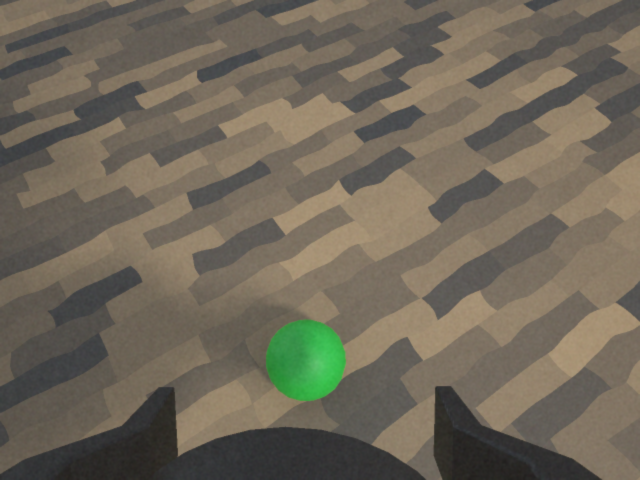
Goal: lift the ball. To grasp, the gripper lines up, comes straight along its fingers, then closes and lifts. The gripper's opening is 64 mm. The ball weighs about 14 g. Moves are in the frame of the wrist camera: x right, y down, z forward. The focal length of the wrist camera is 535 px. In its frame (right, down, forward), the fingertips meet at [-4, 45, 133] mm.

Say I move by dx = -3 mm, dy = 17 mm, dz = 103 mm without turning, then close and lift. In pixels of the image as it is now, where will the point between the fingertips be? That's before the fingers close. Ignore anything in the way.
[304, 380]

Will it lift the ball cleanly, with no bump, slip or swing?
Yes

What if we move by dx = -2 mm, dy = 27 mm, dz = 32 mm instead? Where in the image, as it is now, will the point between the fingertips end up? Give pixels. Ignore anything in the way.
[300, 472]

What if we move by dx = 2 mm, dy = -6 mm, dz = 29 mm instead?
[315, 369]

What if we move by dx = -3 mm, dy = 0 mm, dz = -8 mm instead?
[291, 434]
